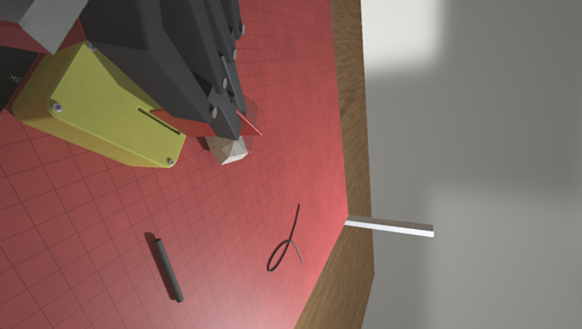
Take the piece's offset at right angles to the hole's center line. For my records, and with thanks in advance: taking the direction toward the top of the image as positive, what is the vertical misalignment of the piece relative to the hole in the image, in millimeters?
-2.6 mm
